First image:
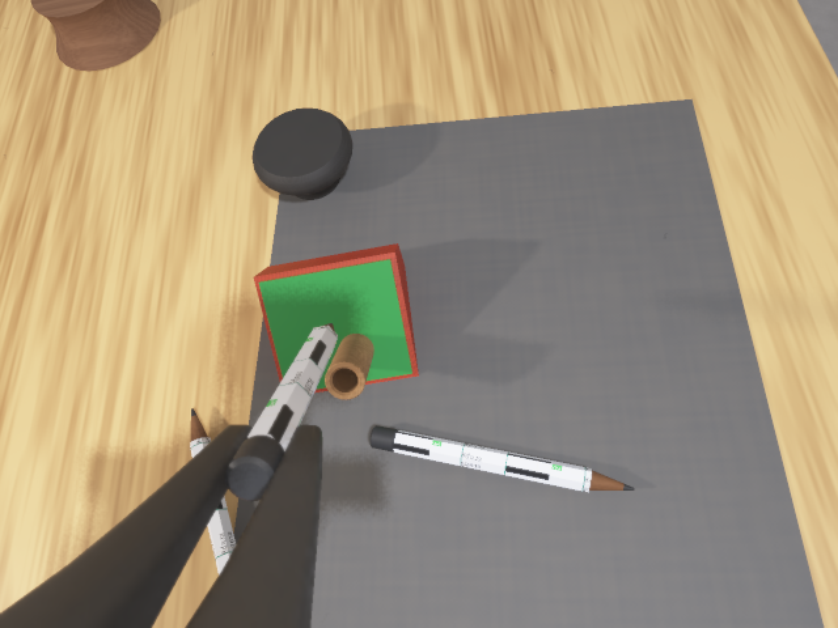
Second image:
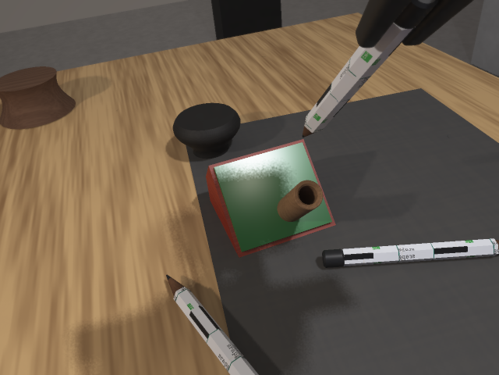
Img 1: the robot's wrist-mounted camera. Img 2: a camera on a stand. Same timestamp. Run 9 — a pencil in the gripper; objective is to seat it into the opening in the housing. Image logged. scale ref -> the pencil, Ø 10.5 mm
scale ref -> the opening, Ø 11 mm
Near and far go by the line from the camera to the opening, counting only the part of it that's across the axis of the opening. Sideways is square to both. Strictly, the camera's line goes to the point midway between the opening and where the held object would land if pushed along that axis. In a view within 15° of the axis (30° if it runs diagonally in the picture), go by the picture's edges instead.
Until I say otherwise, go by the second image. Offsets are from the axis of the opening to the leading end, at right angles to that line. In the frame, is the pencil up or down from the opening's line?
It's up from the line in the frame.
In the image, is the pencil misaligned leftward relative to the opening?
Yes
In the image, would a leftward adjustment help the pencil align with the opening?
No
